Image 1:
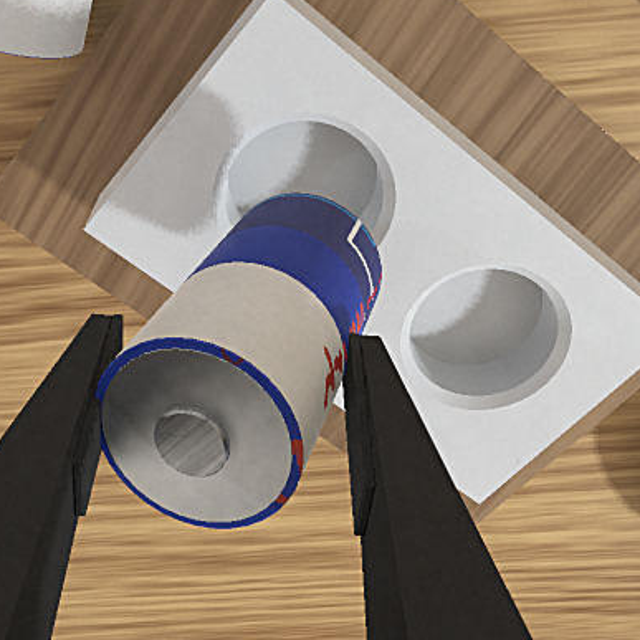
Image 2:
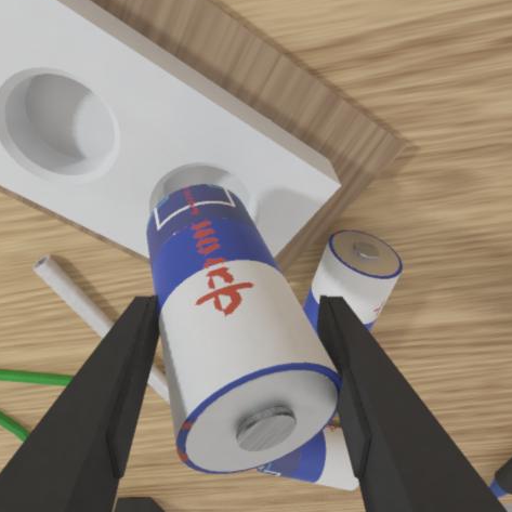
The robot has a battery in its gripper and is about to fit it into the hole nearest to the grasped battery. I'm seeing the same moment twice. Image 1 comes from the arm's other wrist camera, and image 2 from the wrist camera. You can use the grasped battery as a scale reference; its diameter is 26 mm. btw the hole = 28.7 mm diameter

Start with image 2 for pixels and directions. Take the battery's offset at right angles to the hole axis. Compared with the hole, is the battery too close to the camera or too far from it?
Too close

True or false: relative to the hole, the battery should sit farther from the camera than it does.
True

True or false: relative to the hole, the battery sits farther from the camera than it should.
False

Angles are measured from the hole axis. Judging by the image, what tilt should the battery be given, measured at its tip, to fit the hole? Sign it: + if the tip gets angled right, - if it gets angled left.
16°

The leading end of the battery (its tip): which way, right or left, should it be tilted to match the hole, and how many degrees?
Right, 16°

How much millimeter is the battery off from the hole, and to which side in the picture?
1.0 mm to the left

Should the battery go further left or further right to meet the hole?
right

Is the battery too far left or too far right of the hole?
left
